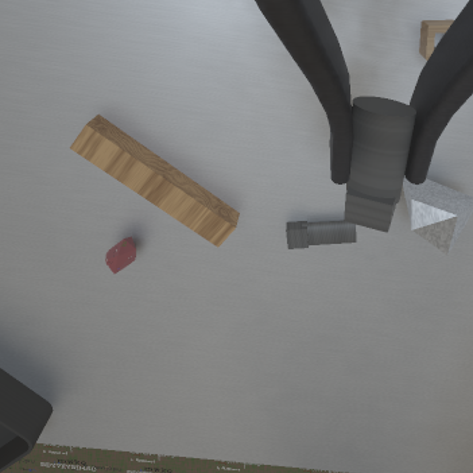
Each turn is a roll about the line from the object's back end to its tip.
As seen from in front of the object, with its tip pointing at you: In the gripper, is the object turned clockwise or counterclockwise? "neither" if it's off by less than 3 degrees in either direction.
Counterclockwise
